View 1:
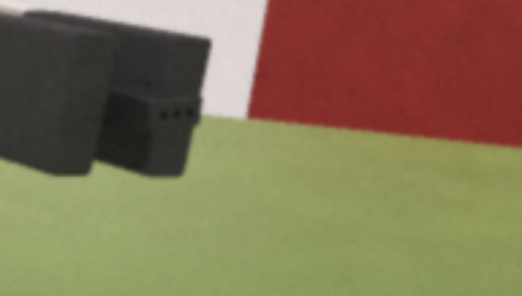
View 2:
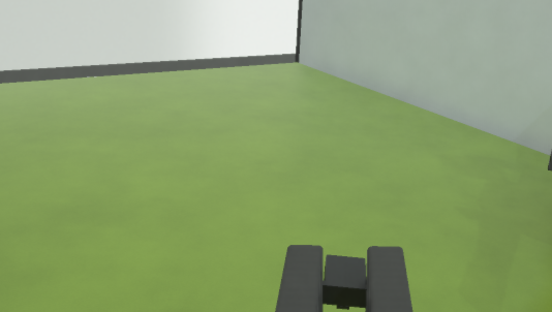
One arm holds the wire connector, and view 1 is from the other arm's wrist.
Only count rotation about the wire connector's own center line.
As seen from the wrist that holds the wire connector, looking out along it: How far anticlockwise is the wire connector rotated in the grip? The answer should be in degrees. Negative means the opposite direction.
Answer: -5

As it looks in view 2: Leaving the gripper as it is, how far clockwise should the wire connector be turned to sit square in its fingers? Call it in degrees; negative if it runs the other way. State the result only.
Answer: -5

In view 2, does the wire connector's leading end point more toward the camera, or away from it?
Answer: away
